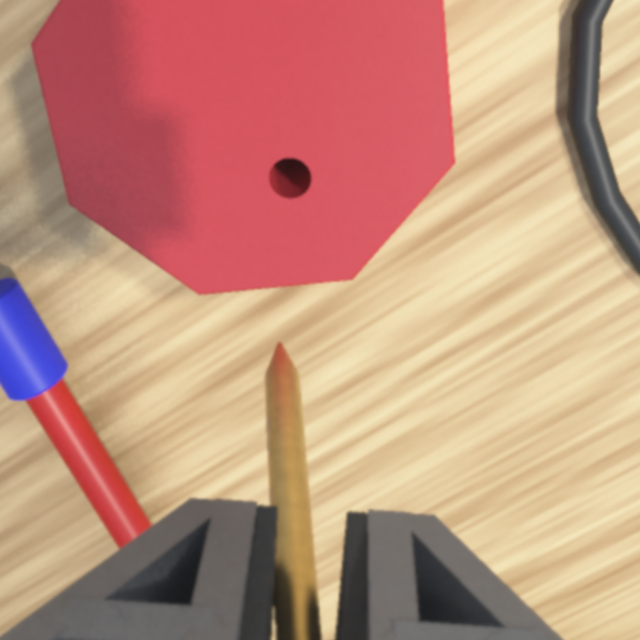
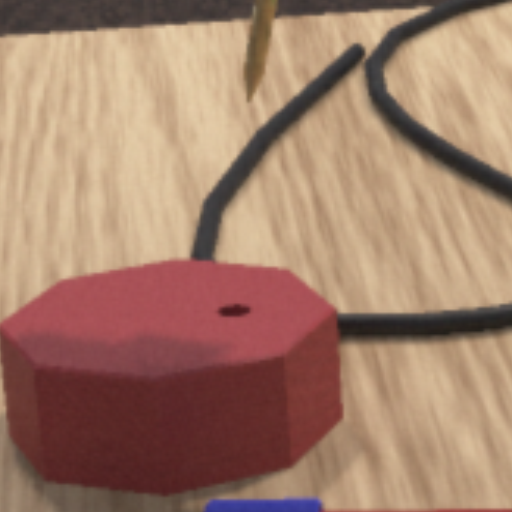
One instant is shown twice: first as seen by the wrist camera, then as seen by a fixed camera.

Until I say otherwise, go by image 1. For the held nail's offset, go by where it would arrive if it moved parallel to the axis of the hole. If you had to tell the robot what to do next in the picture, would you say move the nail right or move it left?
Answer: I'd say move it left.
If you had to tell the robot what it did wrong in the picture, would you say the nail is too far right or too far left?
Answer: I'd say it's too far right.
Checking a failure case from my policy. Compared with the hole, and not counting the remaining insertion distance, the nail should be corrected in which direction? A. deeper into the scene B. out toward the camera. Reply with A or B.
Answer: B
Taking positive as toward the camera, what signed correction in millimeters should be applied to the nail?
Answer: +4.2 mm
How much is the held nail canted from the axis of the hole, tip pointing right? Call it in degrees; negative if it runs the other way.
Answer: -8
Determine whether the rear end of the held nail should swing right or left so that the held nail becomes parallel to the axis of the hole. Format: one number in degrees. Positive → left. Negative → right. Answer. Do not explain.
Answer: 8
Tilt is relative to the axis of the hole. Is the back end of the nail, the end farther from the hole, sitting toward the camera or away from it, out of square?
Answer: Away from it
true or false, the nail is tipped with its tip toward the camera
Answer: true
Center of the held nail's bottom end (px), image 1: (279, 343)
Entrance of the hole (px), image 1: (290, 178)
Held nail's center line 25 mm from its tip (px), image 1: (294, 577)
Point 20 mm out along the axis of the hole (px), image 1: (277, 246)
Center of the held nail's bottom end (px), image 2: (248, 102)
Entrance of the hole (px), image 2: (233, 310)
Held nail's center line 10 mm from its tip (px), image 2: (260, 33)
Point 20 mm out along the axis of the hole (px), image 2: (223, 177)
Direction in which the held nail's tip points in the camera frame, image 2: [-0.21, 0.92, 0.34]
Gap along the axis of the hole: 31.2 mm
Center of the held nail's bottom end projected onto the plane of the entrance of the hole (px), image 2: (264, 312)
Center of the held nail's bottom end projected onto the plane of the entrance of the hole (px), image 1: (299, 215)
